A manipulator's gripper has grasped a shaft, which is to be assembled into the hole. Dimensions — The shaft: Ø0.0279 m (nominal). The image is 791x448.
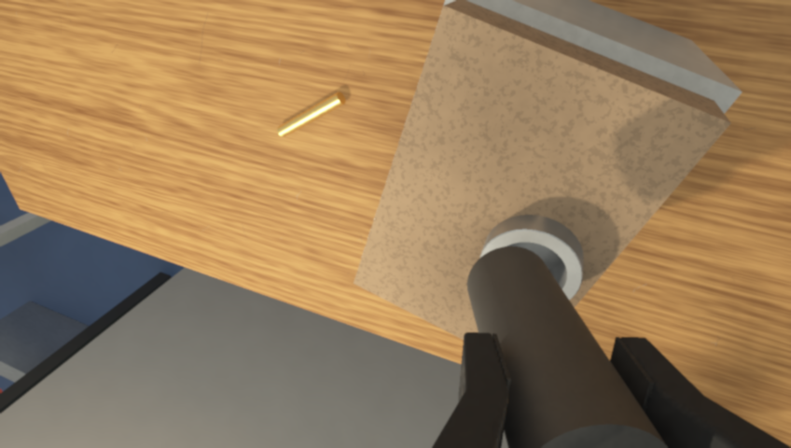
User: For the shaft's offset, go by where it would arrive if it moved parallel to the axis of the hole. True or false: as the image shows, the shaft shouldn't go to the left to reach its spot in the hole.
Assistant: True

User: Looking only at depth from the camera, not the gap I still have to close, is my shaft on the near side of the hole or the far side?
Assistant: It's on the near side.

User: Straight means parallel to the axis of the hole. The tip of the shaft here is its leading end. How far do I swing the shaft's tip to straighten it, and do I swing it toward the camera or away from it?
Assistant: 13°, toward the camera

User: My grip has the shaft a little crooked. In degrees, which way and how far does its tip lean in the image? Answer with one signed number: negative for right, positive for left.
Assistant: 19°

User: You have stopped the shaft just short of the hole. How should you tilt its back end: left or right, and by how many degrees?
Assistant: Left, 19°
